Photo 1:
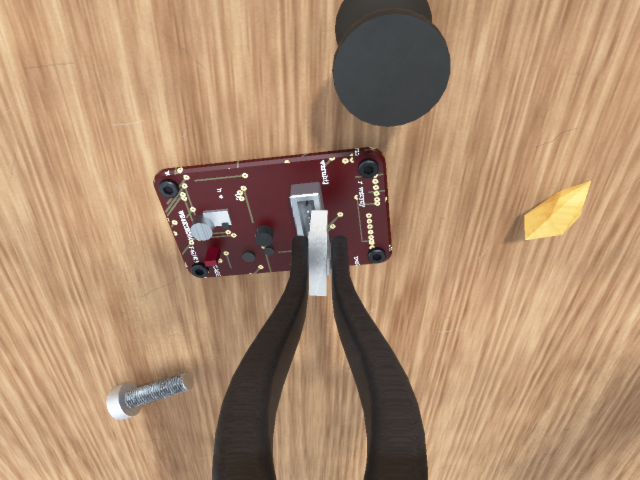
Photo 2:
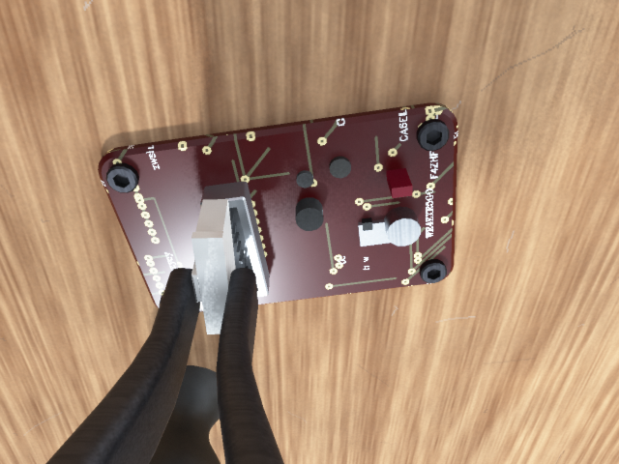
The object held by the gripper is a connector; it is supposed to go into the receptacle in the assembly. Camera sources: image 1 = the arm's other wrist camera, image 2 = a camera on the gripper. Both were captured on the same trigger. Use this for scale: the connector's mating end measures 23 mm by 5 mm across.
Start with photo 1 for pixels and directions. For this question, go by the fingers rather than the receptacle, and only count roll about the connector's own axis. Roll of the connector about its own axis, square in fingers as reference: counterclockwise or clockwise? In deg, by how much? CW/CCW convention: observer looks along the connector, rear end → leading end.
0°
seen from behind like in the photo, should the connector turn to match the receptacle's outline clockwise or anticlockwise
anticlockwise
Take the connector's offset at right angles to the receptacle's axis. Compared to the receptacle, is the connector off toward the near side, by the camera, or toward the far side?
Toward the far side, 2.8 mm.
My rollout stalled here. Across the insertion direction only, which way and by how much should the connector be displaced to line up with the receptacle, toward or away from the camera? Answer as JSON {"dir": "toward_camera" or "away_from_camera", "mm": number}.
{"dir": "toward_camera", "mm": 2.8}
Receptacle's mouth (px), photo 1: (310, 229)
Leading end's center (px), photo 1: (319, 238)
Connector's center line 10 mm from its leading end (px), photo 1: (318, 258)
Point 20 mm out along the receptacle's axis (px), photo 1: (307, 271)
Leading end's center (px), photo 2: (221, 244)
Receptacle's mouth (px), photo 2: (236, 253)
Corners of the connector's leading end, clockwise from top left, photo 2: (203, 198), (228, 198), (237, 284), (215, 285)
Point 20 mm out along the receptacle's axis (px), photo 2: (227, 318)
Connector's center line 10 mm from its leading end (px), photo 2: (216, 274)
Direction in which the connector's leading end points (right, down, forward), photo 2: [-0.04, -0.59, 0.81]
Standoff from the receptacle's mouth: 0.7 mm
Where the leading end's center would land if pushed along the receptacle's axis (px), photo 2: (221, 242)
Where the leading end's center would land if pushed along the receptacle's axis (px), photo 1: (319, 236)
